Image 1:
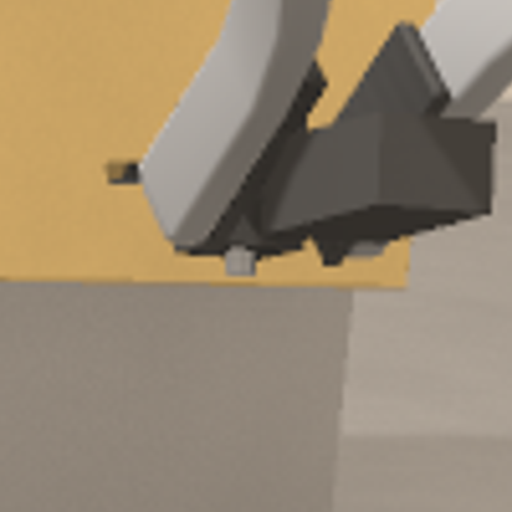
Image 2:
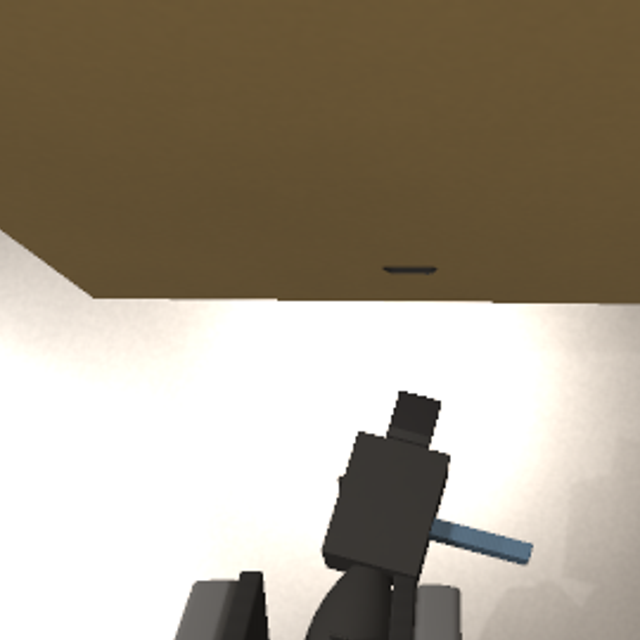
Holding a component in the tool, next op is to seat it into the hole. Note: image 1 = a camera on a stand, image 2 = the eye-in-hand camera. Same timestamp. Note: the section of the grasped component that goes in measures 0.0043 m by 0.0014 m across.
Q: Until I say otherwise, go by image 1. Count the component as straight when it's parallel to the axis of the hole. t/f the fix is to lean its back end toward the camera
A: false

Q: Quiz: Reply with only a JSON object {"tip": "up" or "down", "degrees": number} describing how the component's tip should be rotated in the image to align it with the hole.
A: {"tip": "up", "degrees": 9.7}

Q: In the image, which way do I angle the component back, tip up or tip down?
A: Tip up

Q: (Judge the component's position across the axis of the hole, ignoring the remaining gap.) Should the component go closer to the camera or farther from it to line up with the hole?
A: Closer

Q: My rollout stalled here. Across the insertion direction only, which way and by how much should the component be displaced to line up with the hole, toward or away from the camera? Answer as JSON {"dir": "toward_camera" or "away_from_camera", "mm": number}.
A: {"dir": "toward_camera", "mm": 1.6}

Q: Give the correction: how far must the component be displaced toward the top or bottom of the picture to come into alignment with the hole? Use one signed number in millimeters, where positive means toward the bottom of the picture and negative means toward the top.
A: -3.6 mm

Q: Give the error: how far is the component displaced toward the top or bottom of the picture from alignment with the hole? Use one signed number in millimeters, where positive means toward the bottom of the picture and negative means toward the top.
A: +3.6 mm

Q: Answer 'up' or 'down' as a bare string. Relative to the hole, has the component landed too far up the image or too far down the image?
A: down
